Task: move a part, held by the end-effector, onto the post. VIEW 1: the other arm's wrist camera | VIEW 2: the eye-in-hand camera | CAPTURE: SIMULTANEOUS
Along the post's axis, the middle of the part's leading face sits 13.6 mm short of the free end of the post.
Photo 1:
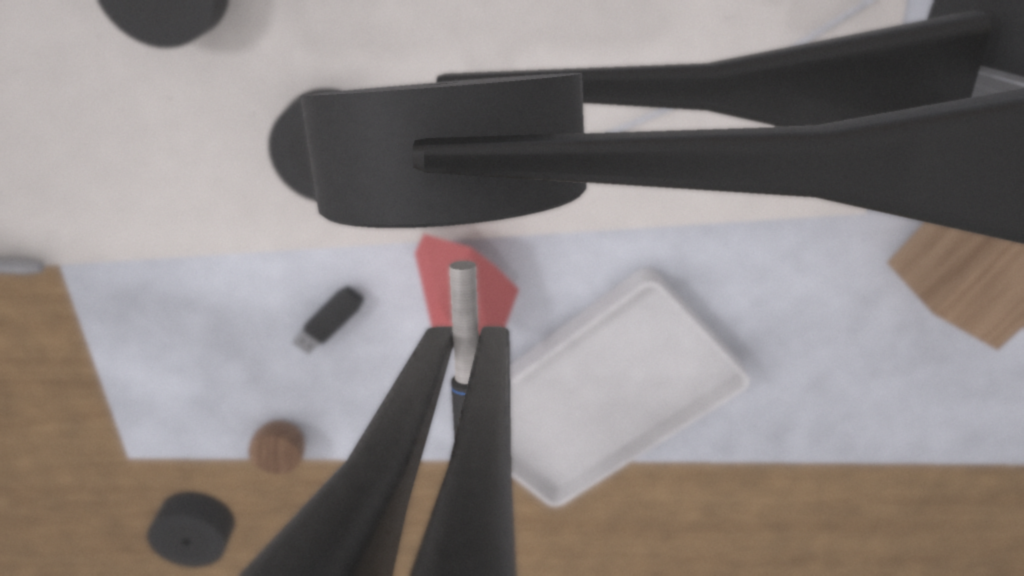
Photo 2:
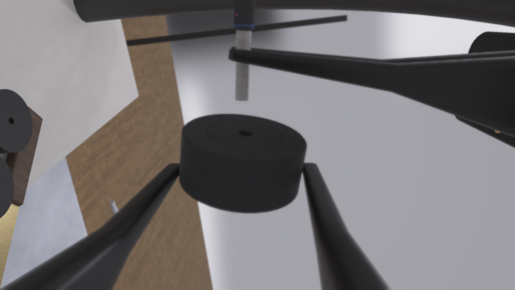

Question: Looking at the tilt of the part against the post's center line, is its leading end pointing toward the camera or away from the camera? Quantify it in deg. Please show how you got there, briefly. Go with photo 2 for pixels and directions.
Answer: Leading end at [245, 133]
20 mm back along its center line: [239, 178]
If it were straight, that would be at [244, 179]
The difference has a component of 1.2 px away from the camera
At about 1.0 px/mm, that's 1.2 / 1.0 = 1.2 mm
Its back end leans asin(1.2 / 20) = 3° that way, so its leading end points toward the camera
Answer: toward, 3°
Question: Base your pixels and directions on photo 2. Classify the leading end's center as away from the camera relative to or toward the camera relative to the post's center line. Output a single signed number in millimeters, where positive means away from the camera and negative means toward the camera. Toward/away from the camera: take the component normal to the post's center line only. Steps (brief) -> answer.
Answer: Photo 2: leading end at [245, 133], post at [242, 99]
Photo 1: leading end at [454, 199], post at [462, 265]
Let g be the gap along the axis, d the offset away from photo 2's camera, and s the offset to the right in photo 2
s ≈ 1.7 mm
In photo 2 it looks 13.2 mm out along the axis: 0.98 g - 0.21 d = 13.2
In photo 1 it looks -1.1 mm across the axis (right is positive): -0.99 d - 0.12 s = -1.1
Solving: g = 13.7 mm, d = 0.9 mm
Answer: 0.9
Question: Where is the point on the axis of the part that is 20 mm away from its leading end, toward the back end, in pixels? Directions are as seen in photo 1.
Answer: [443, 88]
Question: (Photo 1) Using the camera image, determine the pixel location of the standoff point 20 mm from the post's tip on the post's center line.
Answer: [458, 163]
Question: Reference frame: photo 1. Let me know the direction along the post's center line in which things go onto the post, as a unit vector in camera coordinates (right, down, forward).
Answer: [0.02, 0.93, 0.38]
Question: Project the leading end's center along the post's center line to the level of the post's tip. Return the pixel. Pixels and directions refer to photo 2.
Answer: [246, 99]
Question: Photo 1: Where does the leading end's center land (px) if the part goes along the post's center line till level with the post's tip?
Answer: [457, 268]
